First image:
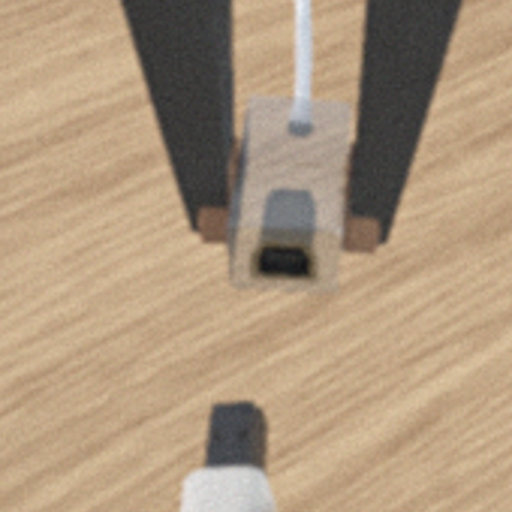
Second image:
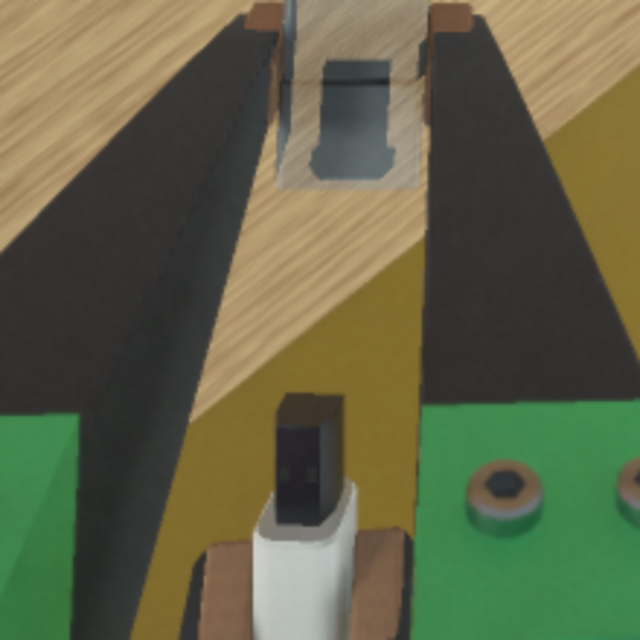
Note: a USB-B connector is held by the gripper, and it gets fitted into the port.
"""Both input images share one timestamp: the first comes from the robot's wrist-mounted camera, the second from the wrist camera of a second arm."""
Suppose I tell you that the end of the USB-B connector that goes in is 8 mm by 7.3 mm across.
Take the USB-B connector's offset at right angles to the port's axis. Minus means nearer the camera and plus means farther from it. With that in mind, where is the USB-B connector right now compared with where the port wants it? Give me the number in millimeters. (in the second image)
-2.3 mm

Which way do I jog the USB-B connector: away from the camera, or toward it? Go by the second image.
away

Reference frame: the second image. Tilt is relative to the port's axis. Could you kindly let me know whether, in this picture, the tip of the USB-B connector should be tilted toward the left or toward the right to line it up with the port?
The tip should be tilted toward the right.

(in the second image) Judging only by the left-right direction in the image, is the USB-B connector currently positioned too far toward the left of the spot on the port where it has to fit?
Yes

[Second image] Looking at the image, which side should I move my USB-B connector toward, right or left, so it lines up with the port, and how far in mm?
Right, 4.1 mm

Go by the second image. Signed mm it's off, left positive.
4.1 mm
